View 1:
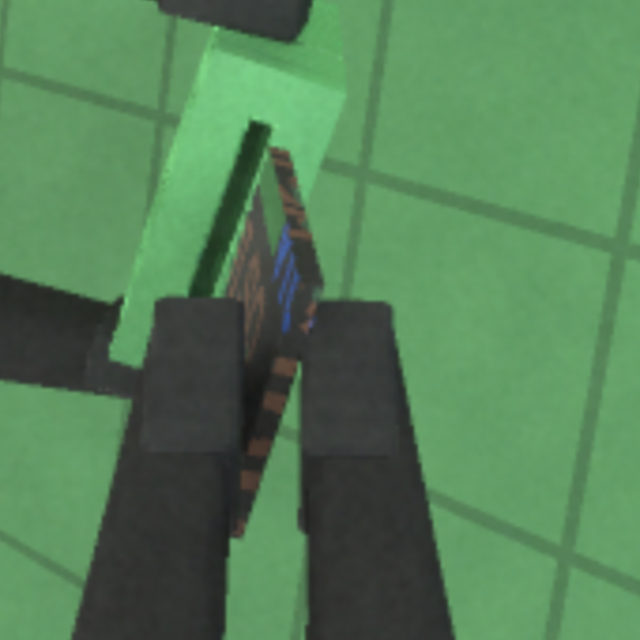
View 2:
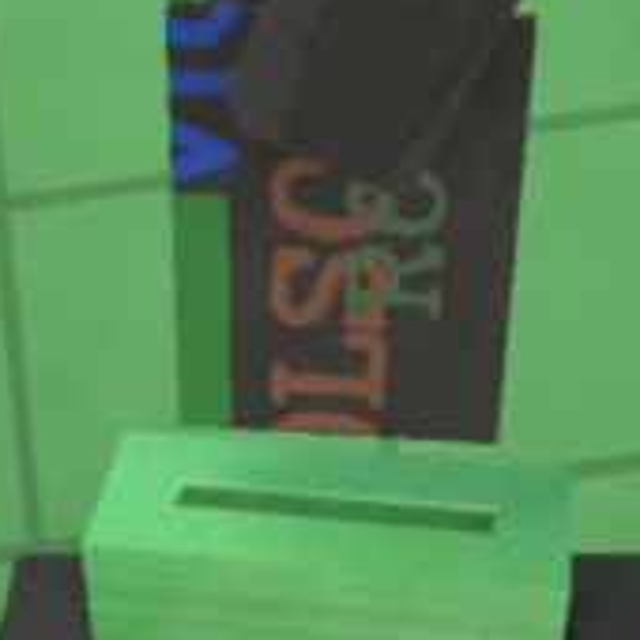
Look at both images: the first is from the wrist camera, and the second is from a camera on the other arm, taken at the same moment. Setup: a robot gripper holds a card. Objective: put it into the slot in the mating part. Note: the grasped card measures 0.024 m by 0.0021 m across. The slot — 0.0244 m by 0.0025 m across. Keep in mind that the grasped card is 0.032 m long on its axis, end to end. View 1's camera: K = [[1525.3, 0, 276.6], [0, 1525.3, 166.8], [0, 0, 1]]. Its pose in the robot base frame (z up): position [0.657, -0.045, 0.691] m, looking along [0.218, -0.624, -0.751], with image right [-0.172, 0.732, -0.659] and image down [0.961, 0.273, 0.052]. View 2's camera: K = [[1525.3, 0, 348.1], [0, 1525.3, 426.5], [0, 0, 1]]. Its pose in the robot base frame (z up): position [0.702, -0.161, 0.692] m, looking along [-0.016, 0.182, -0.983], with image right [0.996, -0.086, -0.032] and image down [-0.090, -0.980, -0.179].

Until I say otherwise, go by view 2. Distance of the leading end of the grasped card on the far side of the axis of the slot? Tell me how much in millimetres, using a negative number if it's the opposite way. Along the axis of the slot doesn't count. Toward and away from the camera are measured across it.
3
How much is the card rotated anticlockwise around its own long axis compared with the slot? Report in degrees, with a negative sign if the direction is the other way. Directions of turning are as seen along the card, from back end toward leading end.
3
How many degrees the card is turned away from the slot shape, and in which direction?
3° counterclockwise
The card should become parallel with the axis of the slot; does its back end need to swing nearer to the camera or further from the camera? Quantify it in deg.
Nearer, 6°
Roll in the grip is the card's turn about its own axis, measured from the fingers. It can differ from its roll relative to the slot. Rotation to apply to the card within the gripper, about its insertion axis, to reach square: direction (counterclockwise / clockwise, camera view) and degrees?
counterclockwise, 15°
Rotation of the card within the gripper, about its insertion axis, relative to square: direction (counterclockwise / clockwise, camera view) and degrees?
clockwise, 15°
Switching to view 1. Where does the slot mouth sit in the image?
(223, 230)
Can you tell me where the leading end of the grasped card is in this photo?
(245, 256)
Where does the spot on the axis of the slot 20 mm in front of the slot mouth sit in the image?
(213, 307)
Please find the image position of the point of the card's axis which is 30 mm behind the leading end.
(268, 402)
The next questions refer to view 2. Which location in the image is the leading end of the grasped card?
(338, 429)
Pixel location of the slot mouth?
(334, 505)
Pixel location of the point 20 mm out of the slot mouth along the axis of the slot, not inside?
(337, 283)
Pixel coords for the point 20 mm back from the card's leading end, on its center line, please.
(346, 182)
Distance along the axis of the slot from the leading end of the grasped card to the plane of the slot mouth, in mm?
5 mm
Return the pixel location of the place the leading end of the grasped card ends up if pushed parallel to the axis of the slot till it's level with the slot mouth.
(337, 484)
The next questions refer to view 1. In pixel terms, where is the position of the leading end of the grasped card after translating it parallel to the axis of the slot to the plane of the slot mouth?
(247, 237)
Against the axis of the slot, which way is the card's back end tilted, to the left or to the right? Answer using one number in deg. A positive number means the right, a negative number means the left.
6
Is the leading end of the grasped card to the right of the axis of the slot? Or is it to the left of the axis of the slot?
Right
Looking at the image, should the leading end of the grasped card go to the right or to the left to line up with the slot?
Left
